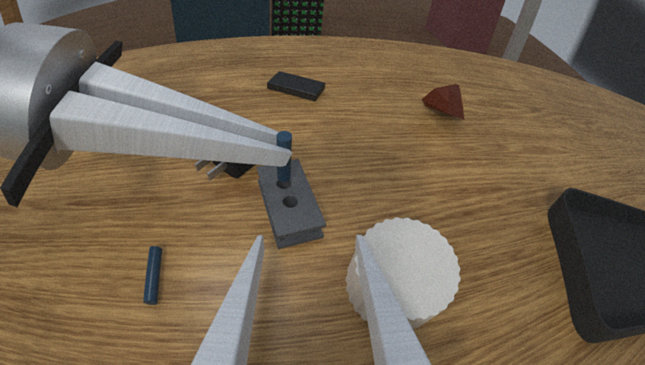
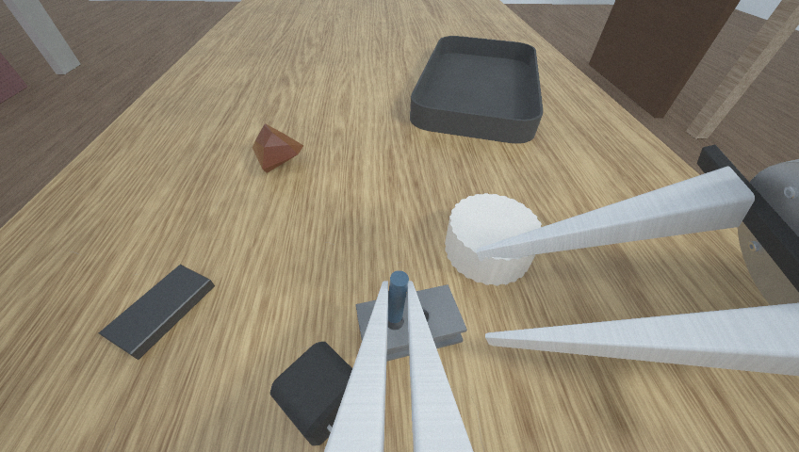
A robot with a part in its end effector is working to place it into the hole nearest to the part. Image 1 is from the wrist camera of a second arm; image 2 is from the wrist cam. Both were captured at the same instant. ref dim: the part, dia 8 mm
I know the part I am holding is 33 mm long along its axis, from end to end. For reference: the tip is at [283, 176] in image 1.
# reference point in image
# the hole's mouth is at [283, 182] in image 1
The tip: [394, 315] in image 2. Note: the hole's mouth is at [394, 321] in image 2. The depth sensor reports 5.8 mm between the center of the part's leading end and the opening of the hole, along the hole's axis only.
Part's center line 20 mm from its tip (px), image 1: [284, 153]
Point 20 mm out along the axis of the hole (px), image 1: [284, 159]
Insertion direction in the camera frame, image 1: [-0.08, 0.64, 0.76]
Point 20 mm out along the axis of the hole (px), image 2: [394, 300]
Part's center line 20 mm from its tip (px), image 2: [397, 294]
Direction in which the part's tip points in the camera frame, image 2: [-0.08, 0.68, 0.73]
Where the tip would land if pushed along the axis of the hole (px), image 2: [394, 321]
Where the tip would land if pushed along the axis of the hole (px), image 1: [283, 182]
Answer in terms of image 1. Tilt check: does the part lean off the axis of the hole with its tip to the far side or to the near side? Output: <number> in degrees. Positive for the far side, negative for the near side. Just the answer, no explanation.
+3
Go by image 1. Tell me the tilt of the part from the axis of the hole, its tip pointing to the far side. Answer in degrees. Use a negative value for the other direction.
+3
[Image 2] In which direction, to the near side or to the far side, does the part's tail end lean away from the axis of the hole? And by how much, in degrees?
0°
